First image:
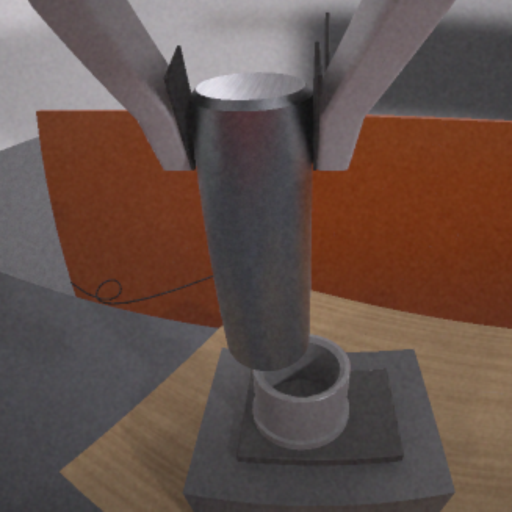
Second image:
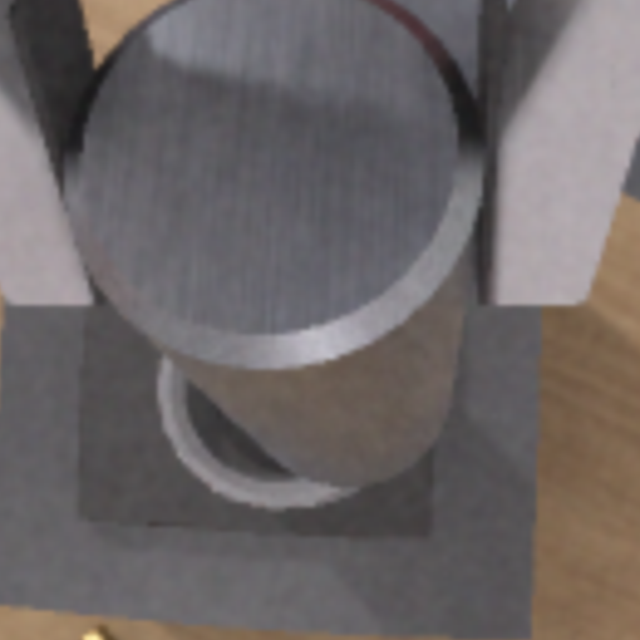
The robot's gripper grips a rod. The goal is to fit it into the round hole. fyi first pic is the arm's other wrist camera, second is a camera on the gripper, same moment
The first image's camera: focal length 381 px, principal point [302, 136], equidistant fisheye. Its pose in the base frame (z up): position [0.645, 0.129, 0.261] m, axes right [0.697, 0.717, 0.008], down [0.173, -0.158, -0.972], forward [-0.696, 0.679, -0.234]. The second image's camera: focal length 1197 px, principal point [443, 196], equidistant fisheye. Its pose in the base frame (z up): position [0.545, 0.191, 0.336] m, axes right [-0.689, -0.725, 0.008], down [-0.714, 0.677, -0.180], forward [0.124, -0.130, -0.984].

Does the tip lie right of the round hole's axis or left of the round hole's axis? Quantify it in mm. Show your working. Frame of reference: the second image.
Tip at [347, 385], round hole at [276, 387]
Gap along the axis ≈ 14.4 mm
Pushed straight in, it lands at [354, 387]
Its miss has a component of 77.9 px right
Scale that way ≈ 6.02 px/mm
Offset = 77.9 / 6.02 = 12.9 mm
Answer: 12.9 mm right
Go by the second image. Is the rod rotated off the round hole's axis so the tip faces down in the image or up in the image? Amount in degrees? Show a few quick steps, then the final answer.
Tip at [347, 385]
50 mm back along its center line: [321, 309]
If it were straight, that would be at [316, 374]
The difference has a component of 65.9 px up in the image
At about 8.89 px/mm, that's 65.9 / 8.89 = 7.4 mm
Its tail end leans asin(7.4 / 50) = 9° that way, so its tip points down in the image
Answer: 9° down
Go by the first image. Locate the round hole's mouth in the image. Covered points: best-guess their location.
[301, 364]
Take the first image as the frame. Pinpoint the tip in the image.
[268, 340]
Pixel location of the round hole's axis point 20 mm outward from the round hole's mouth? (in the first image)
[301, 330]
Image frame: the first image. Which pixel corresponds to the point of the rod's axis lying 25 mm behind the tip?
[264, 298]
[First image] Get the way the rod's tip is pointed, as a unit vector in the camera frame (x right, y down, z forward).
[0.00, 0.93, 0.38]
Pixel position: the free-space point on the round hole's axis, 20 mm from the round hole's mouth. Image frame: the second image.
[258, 384]
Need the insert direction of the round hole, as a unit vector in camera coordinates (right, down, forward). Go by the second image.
[-0.01, 0.18, 0.98]
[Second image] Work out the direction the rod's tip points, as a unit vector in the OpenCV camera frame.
[-0.02, 0.32, 0.95]
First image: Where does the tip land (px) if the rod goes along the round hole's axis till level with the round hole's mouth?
[269, 364]
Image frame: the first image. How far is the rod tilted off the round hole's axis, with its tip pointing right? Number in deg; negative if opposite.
1
